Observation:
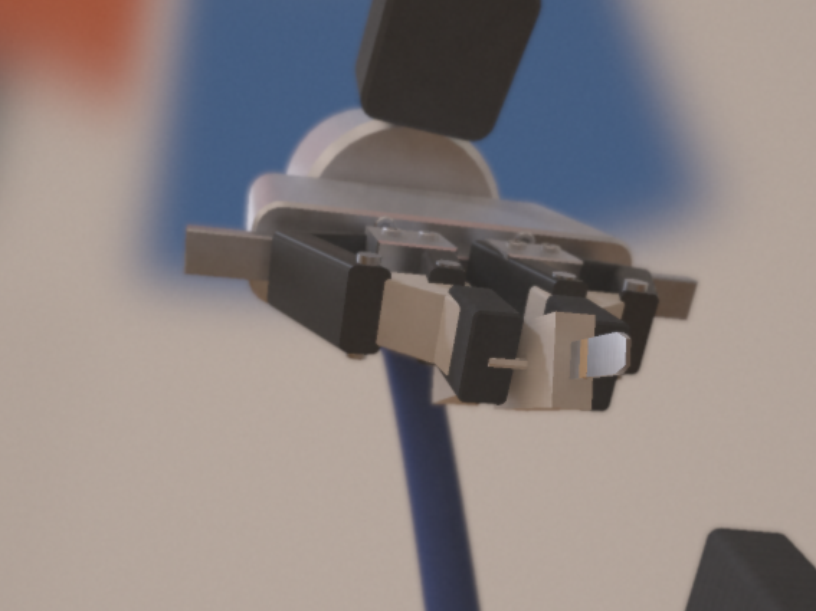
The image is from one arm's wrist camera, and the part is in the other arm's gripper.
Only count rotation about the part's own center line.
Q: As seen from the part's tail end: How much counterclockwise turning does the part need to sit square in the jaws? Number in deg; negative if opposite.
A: 0
